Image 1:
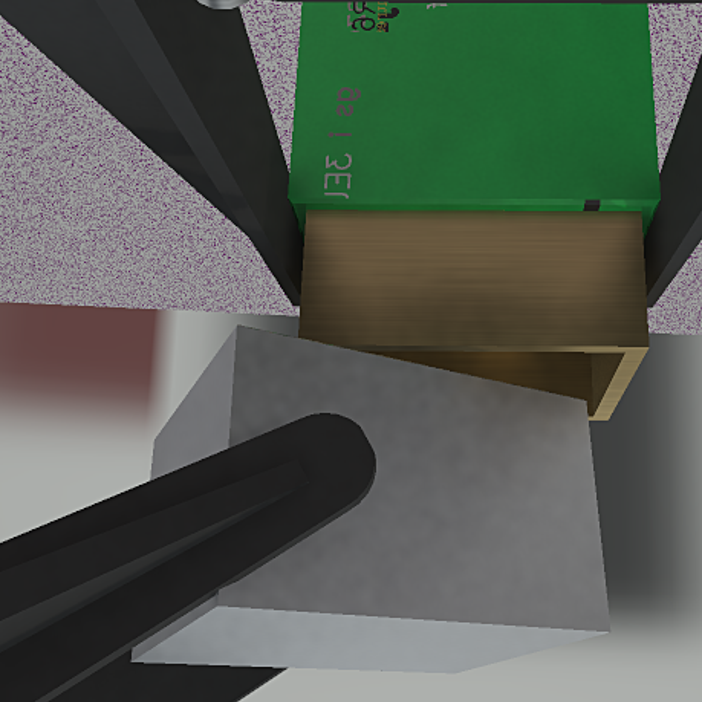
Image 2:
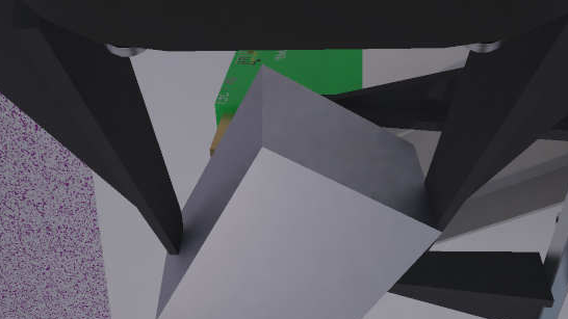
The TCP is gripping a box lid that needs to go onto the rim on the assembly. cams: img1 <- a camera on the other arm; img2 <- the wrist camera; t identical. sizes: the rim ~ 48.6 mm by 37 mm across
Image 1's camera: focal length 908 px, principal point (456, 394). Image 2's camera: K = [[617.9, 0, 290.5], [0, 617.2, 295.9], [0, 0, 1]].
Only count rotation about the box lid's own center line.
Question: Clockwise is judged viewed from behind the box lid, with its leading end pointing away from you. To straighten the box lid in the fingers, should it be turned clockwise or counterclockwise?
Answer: counterclockwise
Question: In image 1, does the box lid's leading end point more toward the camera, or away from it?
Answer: away
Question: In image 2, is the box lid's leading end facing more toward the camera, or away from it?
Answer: away
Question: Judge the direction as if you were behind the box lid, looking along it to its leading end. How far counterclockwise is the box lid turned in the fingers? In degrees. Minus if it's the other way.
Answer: -30
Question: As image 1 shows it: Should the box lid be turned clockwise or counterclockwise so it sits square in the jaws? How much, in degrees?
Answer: counterclockwise, 30°
